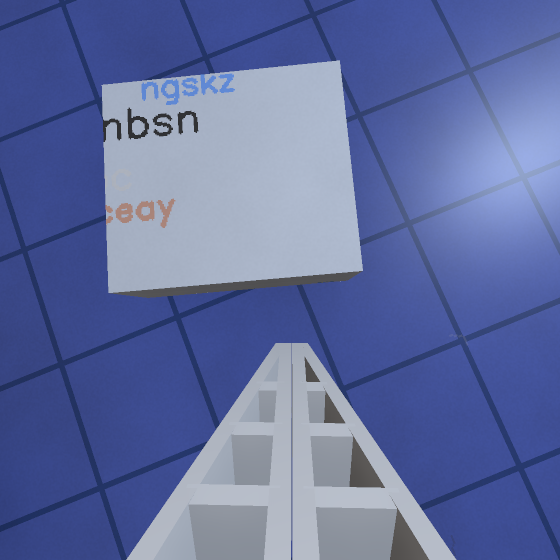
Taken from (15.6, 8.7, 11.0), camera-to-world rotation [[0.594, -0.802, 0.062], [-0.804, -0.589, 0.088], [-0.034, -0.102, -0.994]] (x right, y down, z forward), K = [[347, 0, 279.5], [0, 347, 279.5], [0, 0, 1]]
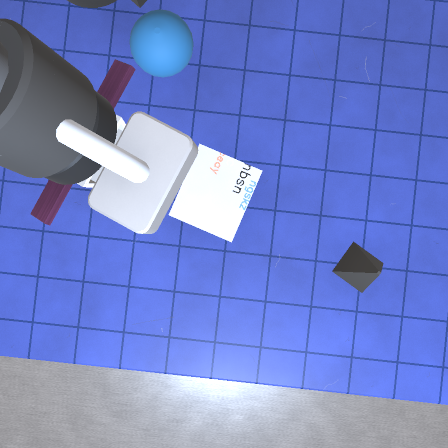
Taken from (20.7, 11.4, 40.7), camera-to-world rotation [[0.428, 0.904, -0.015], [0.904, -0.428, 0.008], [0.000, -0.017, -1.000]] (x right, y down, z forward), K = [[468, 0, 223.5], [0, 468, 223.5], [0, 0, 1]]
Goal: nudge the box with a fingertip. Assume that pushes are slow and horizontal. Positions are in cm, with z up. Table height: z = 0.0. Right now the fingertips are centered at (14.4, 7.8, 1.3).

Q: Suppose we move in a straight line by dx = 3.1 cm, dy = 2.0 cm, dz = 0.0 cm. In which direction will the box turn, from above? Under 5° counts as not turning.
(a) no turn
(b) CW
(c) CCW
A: c
